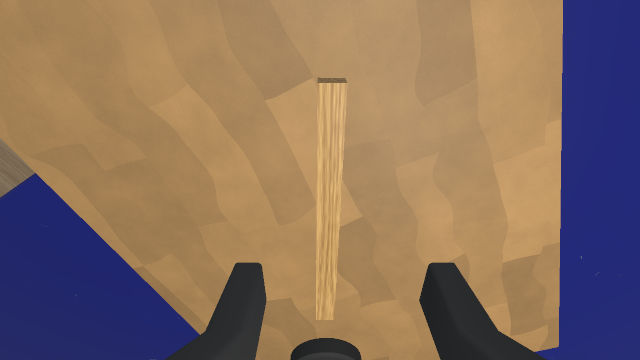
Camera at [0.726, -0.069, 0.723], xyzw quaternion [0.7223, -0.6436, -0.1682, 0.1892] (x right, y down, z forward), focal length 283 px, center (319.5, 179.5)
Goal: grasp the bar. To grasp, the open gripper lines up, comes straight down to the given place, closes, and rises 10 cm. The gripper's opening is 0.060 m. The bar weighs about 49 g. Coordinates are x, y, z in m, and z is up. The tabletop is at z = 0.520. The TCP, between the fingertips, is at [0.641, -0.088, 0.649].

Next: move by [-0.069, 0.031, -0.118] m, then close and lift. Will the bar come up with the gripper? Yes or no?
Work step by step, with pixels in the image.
Open fingertips: [250, 224] and [320, 224]
Their height above the table: 0.011 m
Way in: a finger hits the bar at [329, 240].
Answer: No

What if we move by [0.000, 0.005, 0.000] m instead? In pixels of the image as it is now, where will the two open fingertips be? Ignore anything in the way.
[251, 282] and [411, 282]

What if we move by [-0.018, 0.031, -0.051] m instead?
[223, 228] and [331, 228]

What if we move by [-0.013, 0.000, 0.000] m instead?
[263, 305] and [414, 305]

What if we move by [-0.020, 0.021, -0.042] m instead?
[236, 242] and [348, 242]
